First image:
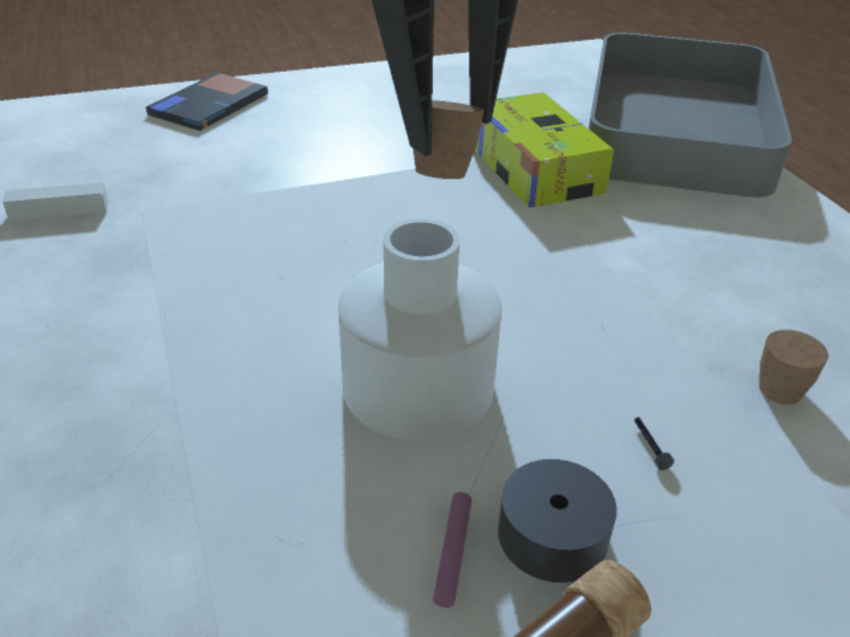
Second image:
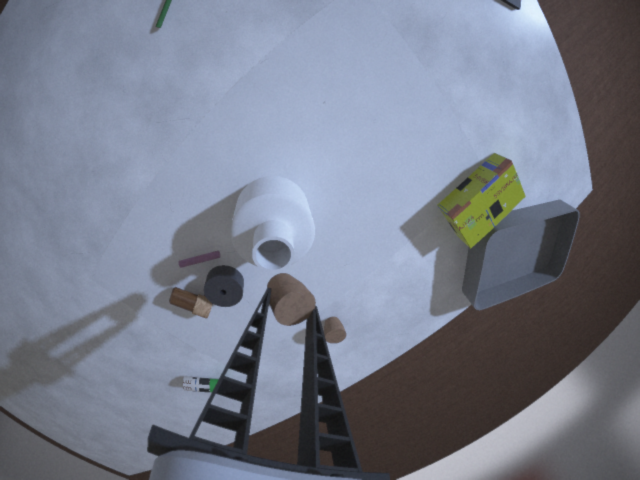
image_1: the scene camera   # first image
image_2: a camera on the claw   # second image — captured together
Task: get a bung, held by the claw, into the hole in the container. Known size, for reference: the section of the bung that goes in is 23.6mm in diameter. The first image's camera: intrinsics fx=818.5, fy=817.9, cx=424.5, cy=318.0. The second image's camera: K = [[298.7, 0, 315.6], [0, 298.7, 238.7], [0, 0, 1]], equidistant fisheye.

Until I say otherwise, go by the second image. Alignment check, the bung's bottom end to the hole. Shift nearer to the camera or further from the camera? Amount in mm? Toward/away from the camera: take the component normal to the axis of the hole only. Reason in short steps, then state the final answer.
The second image: leading end at [280, 285], hole at [273, 255]
The first image: leading end at [440, 173], hole at [421, 238]
Let g be the gap along the axis, d the offset away from the second image's camera, and s the offset to the right in the second image
s ≈ 3.5 mm
In the second image it looks 18.8 mm out along the axis: 0.53 g + 0.85 d - 0.01 s = 18.8
In the first image it looks 23.5 mm out along the axis: 0.84 g - 0.21 d + 0.5 s = 23.5
Solving: g = 27.2 mm, d = 5.2 mm
So: 5.2 mm nearer
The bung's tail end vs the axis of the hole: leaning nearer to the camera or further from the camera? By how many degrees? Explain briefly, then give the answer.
Leading end at [280, 285]
20 mm back along its center line: [292, 304]
If it were straight, that would be at [282, 306]
The difference has a component of 0.8 px nearer to the camera
At about 1.31 px/mm, that's 0.8 / 1.31 = 0.6 mm
Its tail end leans asin(0.6 / 20) = 2° that way, so its leading end points further from the camera
So: 2° nearer
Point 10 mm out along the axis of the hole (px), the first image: [422, 216]
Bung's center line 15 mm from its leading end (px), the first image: [445, 131]
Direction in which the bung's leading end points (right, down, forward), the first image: [-0.11, 0.93, 0.36]
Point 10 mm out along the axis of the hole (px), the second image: [273, 263]
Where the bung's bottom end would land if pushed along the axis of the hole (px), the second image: [278, 261]
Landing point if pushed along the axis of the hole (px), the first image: [437, 237]
